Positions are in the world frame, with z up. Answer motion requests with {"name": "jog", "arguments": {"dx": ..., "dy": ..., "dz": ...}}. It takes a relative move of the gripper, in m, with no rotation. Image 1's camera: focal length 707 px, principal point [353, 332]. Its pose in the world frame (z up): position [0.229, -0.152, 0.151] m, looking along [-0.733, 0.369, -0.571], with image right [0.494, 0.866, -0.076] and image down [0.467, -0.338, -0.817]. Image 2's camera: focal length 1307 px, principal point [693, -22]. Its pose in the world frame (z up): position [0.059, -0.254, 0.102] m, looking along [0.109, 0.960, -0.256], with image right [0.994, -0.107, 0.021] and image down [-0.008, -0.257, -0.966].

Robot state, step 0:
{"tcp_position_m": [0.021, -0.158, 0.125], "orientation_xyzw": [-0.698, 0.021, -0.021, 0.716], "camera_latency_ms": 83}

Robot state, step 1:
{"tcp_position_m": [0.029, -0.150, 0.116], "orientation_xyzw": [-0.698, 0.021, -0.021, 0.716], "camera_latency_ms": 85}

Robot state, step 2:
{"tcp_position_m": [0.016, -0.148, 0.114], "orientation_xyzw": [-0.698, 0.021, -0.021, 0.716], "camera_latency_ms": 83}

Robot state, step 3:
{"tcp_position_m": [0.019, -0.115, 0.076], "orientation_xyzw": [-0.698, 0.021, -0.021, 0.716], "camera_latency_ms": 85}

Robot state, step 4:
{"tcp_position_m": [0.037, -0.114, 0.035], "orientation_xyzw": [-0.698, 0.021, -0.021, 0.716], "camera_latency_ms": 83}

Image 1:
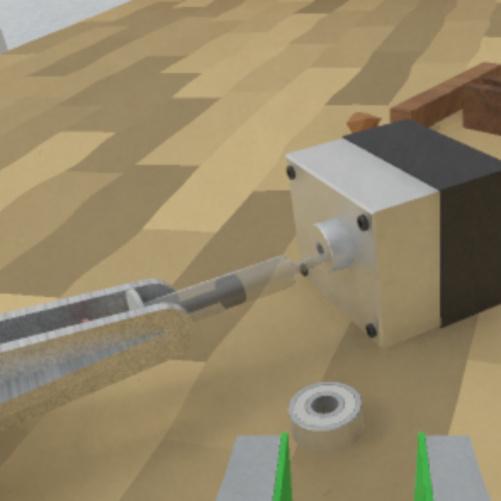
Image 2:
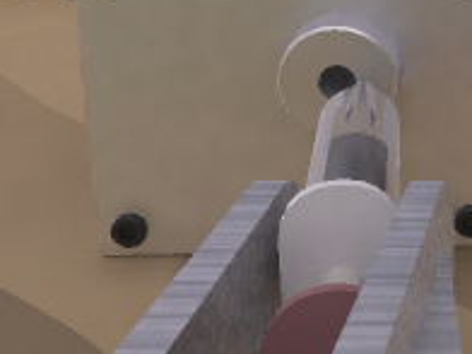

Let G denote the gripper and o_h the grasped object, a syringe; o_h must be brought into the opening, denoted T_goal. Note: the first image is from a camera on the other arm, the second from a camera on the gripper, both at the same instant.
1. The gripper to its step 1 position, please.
{"name": "jog", "arguments": {"dx": -0.008, "dy": -0.036, "dz": 0.081}}
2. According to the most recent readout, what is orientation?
[-0.698, 0.021, -0.021, 0.716]
